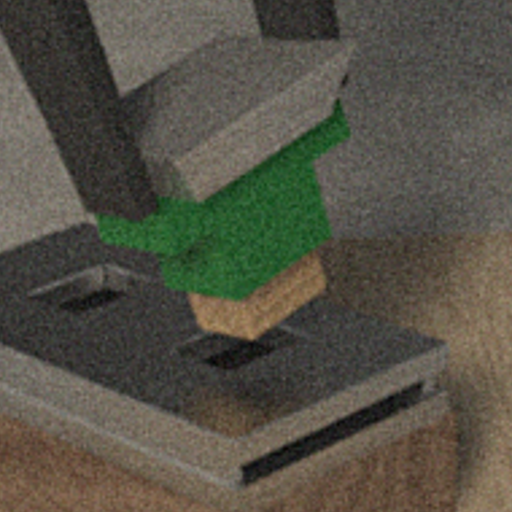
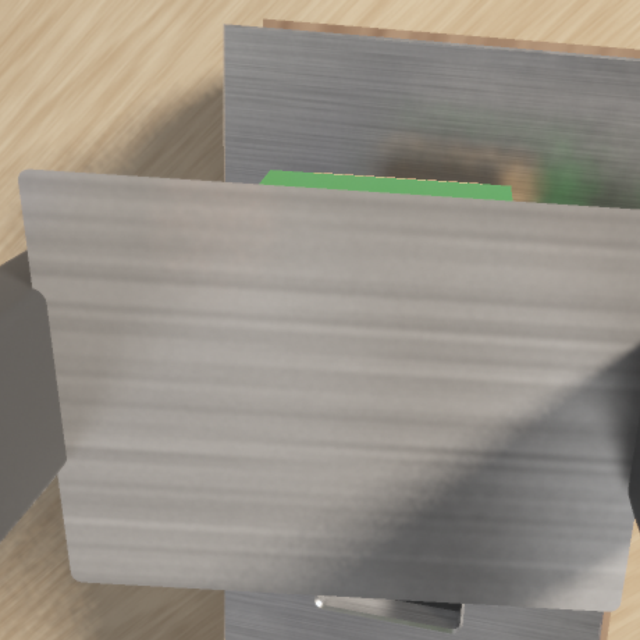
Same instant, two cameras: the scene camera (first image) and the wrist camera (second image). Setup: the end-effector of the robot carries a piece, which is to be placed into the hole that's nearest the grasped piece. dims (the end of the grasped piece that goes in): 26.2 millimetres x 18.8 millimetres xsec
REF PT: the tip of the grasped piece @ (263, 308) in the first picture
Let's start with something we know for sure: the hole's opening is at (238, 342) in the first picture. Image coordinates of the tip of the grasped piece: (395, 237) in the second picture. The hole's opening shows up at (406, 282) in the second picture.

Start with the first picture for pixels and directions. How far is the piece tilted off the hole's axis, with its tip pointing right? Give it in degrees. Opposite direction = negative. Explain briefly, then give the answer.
Tip at (263, 308)
50 mm back along its center line: (206, 115)
If it were straight, that would be at (257, 102)
The difference has a component of 51.6 px left
At about 4.48 px/mm, that's 51.6 / 4.48 = 11.5 mm
Its back end leans asin(11.5 / 50) = 13° that way, so its tip points right
=> +13
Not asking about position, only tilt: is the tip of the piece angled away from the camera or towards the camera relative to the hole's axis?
Away
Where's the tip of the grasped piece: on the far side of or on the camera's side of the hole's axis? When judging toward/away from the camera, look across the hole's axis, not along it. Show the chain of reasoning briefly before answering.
The first picture: tip at (263, 308), hole at (238, 342)
The second picture: tip at (395, 237), hole at (406, 282)
Let g be the gap along the axis, d the offset away from the first picture's camera, and s the offset to the right in the first picture
s ≈ 6.0 mm
In the first picture it looks 7.7 mm out along the axis: 0.92 g + 0.4 d = 7.7
In the second picture it looks -2.9 mm out along the axis: 0.34 g + 0.94 d + 0.02 s = -2.9
Solving: g = 11.6 mm, d = -7.4 mm
=> Camera's side
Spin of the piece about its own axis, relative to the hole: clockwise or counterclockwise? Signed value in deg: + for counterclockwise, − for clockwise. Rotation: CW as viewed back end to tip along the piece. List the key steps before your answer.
Across its tip, its midline runs from (227, 334) to (298, 283)
Matched to the hole, that would run from (227, 334) to (298, 283)
So it's rolled about 0°
=> 0
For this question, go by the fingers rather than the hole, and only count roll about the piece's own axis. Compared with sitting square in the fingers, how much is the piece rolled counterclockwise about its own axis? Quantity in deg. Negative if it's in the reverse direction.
0
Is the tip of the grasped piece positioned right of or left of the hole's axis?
Right
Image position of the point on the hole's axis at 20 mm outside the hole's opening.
(236, 264)
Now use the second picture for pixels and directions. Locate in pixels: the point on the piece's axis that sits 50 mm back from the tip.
(356, 389)
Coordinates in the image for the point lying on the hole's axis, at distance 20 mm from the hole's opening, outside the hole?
(369, 311)
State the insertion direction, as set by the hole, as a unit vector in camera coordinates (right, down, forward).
[0.20, -0.28, 0.94]
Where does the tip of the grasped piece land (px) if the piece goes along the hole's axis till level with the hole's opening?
(415, 225)
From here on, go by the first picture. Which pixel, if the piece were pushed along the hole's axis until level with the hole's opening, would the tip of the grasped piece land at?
(264, 353)
